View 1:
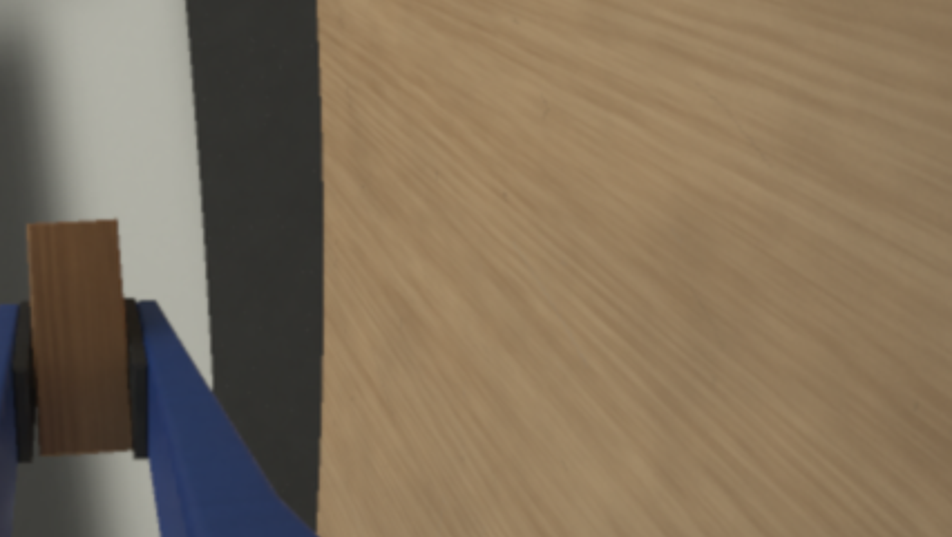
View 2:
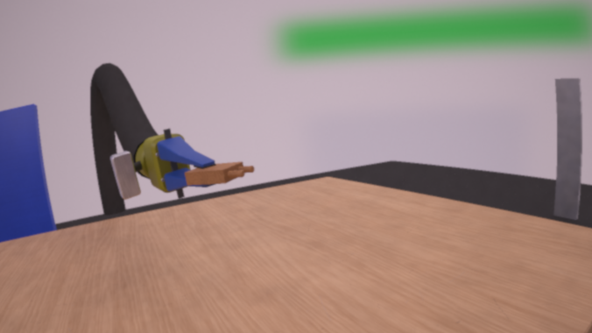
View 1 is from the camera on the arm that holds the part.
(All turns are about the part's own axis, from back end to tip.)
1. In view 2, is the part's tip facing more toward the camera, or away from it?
toward
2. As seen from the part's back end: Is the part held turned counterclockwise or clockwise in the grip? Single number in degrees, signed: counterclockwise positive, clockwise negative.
1.9
